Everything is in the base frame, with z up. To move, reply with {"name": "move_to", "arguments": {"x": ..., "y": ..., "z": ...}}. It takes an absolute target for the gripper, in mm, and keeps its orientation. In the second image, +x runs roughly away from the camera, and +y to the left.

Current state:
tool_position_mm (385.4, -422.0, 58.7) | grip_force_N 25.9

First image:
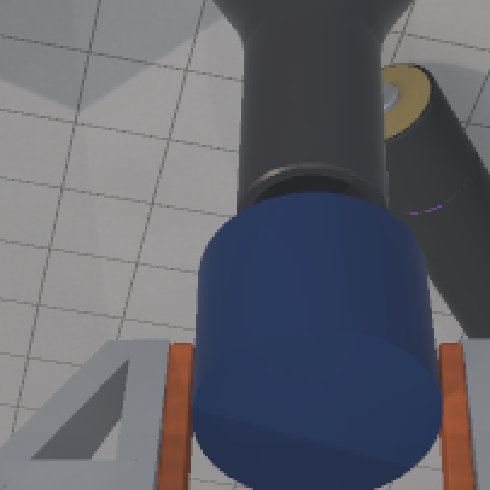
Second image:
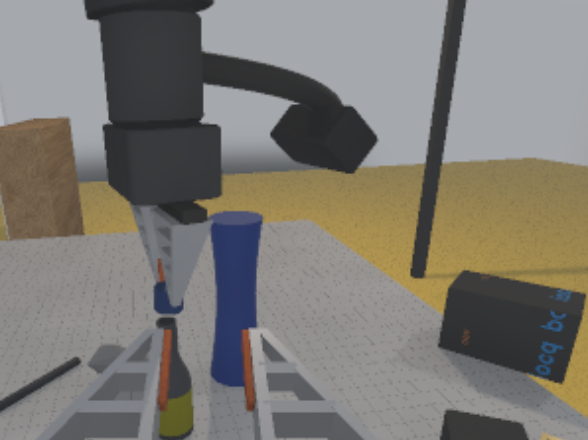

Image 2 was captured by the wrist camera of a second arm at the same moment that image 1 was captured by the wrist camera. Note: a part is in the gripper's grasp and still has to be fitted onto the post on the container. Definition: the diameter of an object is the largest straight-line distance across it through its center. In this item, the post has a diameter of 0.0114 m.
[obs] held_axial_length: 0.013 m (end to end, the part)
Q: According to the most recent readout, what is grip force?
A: 25.9 N

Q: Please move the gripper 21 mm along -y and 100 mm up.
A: {"name": "move_to", "arguments": {"x": 385.4, "y": -443.0, "z": 158.7}}
